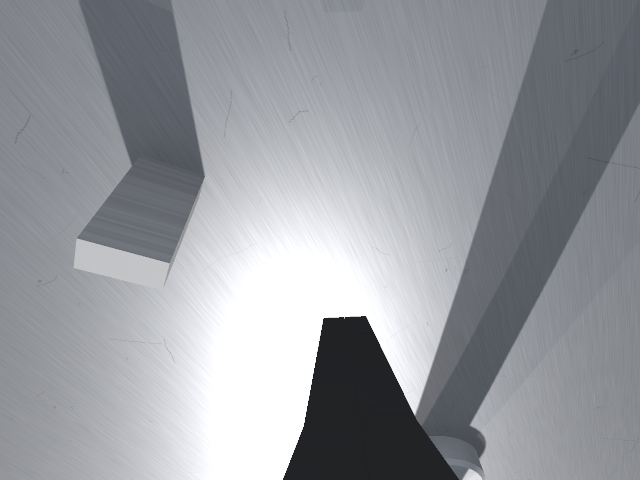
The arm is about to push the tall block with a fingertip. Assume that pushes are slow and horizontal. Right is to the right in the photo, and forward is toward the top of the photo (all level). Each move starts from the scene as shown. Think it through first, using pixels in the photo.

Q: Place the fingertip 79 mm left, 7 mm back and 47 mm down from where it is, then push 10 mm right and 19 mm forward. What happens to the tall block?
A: Center of mass: (150, 214)
Path: (131, 264) to (145, 223)
The push is 36 mm up, and the edge of the base is 6 mm past the center of mass.
Tipping takes table friction over about 0.2, and most tables have more.
Answer: It starts to tip over.

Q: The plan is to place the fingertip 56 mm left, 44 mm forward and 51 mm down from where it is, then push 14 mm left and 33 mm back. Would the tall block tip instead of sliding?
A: Center of mass: (150, 214)
Path: (167, 134) to (149, 219)
The push is 32 mm up, and the edge of the base is 6 mm past the center of mass.
Tipping takes table friction over about 0.2, and most tables have more.
Answer: Yes
